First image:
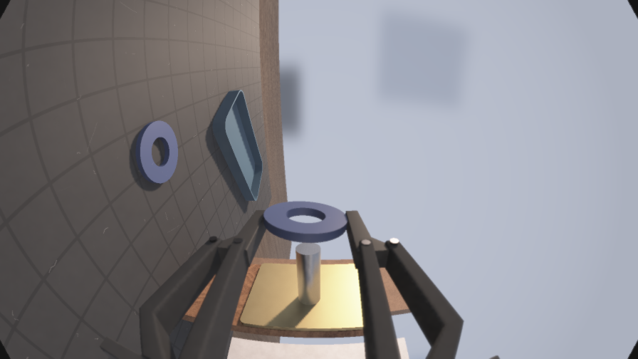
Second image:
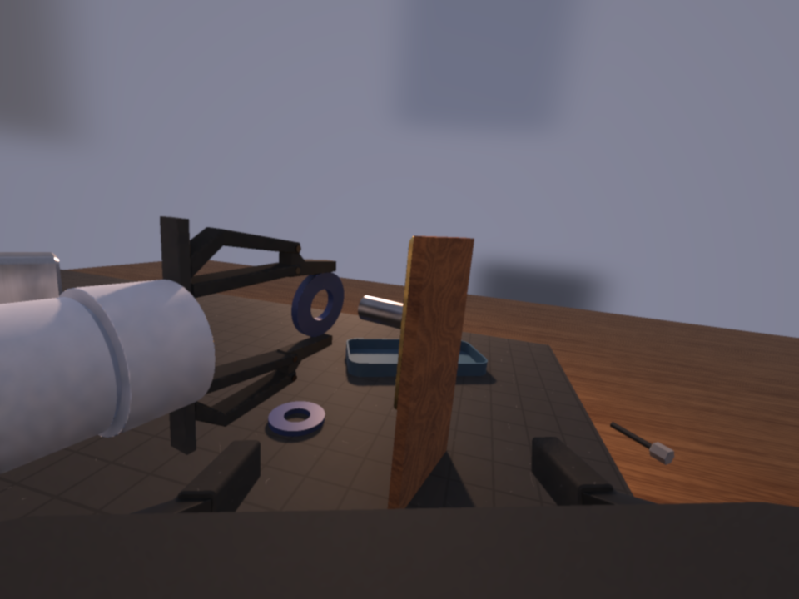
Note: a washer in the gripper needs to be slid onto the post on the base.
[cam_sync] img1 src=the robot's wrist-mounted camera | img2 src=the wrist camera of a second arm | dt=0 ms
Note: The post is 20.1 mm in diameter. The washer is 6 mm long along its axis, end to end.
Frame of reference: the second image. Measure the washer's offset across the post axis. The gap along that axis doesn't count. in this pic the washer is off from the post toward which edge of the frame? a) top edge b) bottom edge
b
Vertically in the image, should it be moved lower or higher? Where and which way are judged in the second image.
Higher
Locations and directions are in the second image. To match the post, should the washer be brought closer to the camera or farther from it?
Farther
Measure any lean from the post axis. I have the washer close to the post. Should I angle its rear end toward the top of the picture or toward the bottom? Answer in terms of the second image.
Bottom
